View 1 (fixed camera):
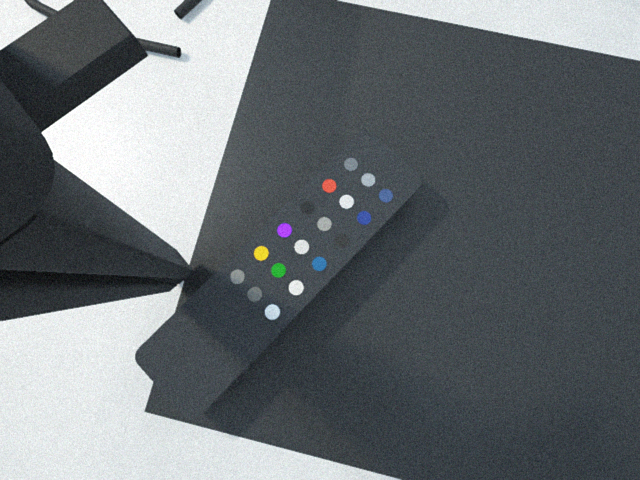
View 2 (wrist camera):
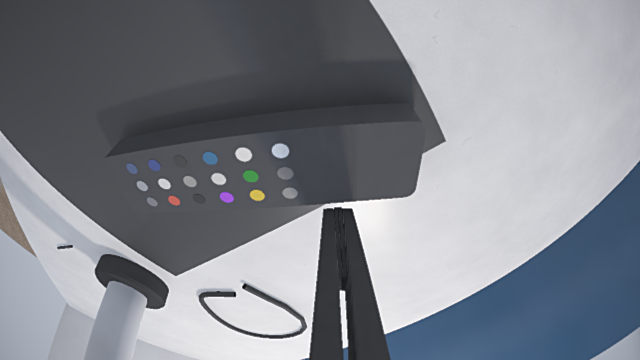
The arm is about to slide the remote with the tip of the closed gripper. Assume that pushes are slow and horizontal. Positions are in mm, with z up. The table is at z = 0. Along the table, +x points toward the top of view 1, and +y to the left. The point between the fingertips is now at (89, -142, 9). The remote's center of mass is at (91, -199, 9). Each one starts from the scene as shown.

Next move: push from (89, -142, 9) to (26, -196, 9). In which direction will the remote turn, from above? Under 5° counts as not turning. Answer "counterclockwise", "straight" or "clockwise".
counterclockwise

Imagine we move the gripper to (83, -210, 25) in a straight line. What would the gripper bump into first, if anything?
The remote

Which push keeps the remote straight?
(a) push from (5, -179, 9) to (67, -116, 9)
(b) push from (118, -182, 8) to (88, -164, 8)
(b)

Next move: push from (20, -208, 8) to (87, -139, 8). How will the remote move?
It slides, and turns clockwise by about 40° (seen from above).

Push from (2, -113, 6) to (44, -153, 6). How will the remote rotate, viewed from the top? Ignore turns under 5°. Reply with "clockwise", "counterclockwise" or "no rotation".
no rotation

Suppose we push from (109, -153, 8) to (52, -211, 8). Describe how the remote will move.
It slides, and turns counterclockwise by about 40° (seen from above).

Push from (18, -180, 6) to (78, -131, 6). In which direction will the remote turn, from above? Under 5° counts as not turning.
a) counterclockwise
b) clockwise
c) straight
b

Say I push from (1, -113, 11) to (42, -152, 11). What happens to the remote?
It slides along with almost no turn.

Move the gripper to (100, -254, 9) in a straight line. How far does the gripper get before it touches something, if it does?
About 15 mm

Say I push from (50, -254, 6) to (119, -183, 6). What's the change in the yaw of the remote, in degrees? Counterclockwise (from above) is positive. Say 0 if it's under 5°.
29

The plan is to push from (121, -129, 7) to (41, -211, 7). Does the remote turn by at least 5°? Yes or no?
Yes

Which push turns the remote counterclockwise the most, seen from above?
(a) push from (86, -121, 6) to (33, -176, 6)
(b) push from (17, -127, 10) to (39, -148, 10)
(a)
